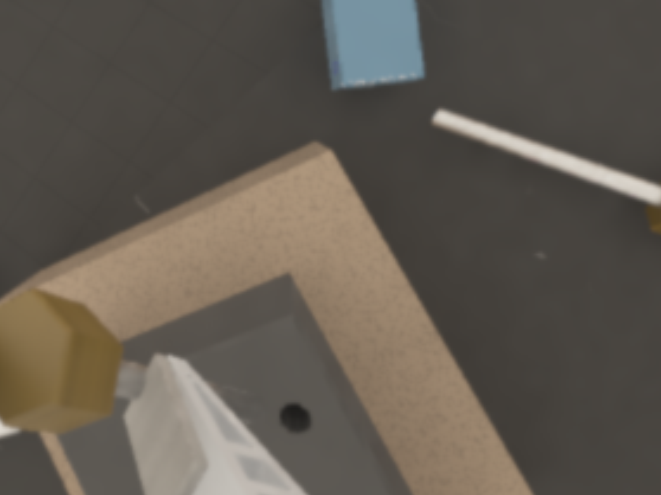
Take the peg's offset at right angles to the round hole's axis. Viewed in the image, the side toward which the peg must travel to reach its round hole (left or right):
Right
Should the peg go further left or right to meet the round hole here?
right
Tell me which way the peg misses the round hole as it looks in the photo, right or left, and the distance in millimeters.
Left, 7.5 millimeters
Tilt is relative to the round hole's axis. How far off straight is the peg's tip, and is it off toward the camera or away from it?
24°, away from the camera
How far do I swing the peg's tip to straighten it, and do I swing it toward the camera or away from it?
24°, toward the camera
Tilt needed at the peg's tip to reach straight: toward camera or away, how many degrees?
Toward, 24°
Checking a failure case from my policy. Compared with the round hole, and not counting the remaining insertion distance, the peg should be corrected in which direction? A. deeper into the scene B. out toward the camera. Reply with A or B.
A
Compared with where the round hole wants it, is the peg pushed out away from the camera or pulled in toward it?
Pulled in
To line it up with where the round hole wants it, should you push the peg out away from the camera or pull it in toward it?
Push out
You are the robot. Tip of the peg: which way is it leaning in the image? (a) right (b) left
a
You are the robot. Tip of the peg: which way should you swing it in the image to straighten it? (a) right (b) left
b
